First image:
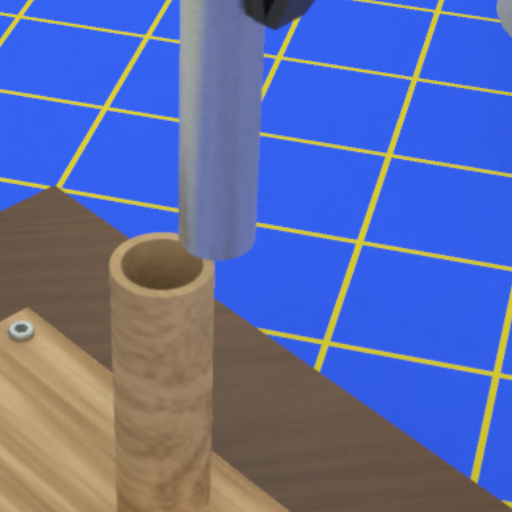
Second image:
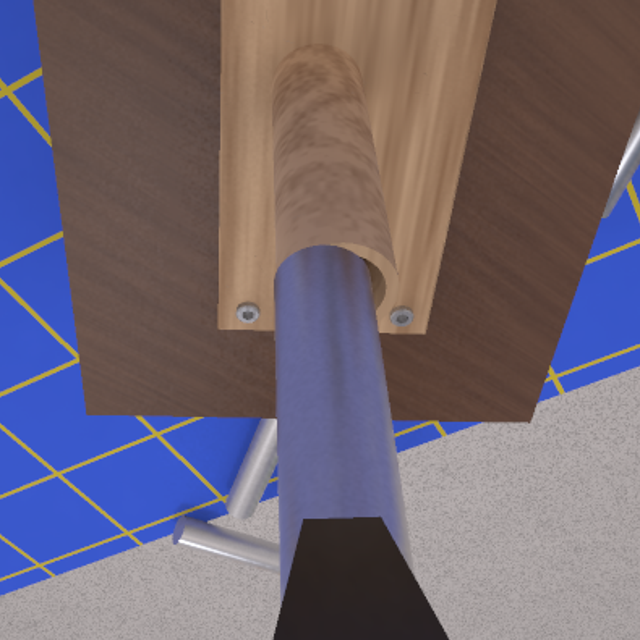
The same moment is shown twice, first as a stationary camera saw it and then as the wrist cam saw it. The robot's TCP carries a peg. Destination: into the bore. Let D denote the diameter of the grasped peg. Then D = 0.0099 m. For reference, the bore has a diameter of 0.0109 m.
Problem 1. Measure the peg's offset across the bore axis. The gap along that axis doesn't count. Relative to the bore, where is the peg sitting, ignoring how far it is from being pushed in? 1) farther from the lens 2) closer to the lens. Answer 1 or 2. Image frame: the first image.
2
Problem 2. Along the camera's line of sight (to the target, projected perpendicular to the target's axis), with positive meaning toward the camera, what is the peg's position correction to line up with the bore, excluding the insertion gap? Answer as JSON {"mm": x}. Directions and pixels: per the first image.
{"mm": -4}
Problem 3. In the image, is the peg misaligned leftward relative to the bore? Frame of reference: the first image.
No
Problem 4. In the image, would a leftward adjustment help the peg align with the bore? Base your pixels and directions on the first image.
Yes
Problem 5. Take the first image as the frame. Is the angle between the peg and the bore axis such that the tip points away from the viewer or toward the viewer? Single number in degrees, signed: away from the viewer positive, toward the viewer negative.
0
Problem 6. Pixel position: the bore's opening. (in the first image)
(162, 264)
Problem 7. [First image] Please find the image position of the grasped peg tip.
(216, 236)
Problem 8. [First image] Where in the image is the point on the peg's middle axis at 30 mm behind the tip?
(222, 32)
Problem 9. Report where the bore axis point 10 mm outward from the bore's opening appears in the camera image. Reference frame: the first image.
(161, 202)
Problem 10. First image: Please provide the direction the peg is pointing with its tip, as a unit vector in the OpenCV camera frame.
[-0.03, 0.76, 0.64]
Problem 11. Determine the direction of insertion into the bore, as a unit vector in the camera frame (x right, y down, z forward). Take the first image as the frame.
[-0.03, 0.77, 0.64]
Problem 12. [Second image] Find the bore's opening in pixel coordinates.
(337, 290)
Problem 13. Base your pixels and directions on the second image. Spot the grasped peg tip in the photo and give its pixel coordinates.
(322, 283)
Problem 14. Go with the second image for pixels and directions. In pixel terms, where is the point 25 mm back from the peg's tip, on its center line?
(339, 483)
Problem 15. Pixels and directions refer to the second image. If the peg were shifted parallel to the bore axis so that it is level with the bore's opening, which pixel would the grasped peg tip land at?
(318, 238)
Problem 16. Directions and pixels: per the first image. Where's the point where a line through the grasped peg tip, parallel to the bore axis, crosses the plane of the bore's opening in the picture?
(215, 282)
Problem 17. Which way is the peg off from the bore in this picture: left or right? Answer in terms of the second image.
left
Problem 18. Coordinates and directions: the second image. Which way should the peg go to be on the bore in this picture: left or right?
right
